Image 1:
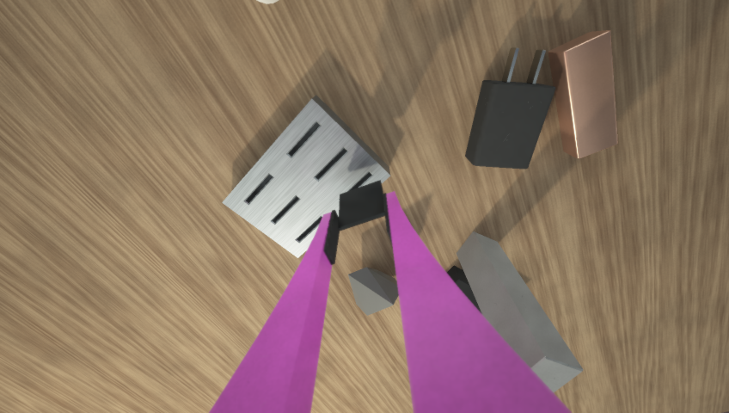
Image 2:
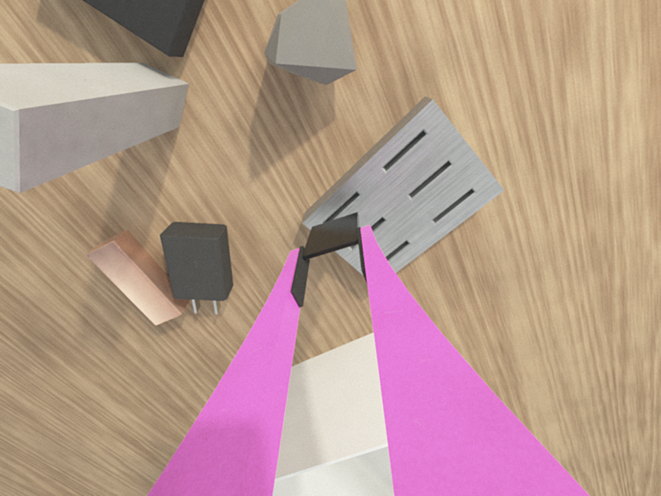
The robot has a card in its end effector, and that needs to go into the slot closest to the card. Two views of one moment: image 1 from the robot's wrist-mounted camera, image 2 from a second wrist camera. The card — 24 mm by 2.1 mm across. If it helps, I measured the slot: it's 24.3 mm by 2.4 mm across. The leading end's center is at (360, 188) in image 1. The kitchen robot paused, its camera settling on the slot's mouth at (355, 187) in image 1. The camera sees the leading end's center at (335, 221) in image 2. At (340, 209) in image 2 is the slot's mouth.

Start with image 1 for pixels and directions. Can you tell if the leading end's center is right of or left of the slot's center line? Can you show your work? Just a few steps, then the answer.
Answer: Leading end at (360, 188), slot at (355, 187)
Gap along the axis ≈ 7.4 mm
Pushed straight in, it lands at (360, 183)
Its miss has a component of 4.6 px right
Scale that way ≈ 1.73 px/mm
Offset = 4.6 / 1.73 = 2.7 mm
Answer: right

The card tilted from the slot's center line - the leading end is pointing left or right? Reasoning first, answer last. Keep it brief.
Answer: Leading end at (360, 188)
30 mm back along its center line: (362, 219)
If it were straight, that would be at (358, 215)
The difference has a component of 4.4 px right
At about 2.16 px/mm, that's 4.4 / 2.16 = 2.0 mm
Its tail end leans asin(2.0 / 30) = 4° that way, so its leading end points left
Answer: left

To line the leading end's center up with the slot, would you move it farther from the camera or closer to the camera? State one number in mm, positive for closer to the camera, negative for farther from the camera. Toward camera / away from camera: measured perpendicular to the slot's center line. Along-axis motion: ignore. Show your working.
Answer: Image 1: leading end at (360, 188), slot at (355, 187)
Image 2: leading end at (335, 221), slot at (340, 209)
Let g be the gap along the axis, d the offset away from image 1's camera, and s the offset to the right in image 1
s ≈ 2.7 mm
In image 1 it looks 0.3 mm out along the axis: 0.42 g + 0.91 d - 0.02 s = 0.3
In image 2 it looks 5.4 mm out along the axis: 0.4 g - 0.91 d - 0.11 s = 5.4
Solving: g = 7.4 mm, d = -3.0 mm
Answer: -3.0

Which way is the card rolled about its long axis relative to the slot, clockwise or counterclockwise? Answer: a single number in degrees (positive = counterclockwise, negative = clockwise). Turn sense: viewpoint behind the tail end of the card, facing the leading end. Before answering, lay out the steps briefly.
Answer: Across its leading end, its midline runs from (340, 195) to (380, 181)
Matched to the slot, that would run from (345, 202) to (376, 174)
So it's rolled about 24° clockwise
Answer: -24

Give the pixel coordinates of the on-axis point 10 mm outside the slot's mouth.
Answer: (355, 195)

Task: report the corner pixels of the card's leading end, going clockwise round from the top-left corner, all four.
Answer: (339, 194), (380, 179), (381, 182), (341, 197)

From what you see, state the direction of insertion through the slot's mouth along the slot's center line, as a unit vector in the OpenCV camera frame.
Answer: [0.01, -0.47, 0.88]

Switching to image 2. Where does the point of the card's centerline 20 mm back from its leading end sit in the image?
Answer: (332, 238)

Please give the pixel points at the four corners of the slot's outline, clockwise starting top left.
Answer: (322, 223), (356, 192), (360, 195), (325, 226)

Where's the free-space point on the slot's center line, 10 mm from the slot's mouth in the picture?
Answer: (341, 218)

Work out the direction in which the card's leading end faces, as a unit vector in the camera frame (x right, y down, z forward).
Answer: [0.06, -0.43, 0.90]

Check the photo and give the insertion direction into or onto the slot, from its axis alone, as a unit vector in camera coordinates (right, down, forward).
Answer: [0.00, -0.49, 0.87]

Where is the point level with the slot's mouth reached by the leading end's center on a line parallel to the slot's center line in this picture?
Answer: (335, 214)

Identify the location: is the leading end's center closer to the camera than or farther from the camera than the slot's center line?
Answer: farther

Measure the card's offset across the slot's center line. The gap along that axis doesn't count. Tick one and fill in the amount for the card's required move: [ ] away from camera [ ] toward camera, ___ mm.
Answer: Toward camera, 2.8 mm
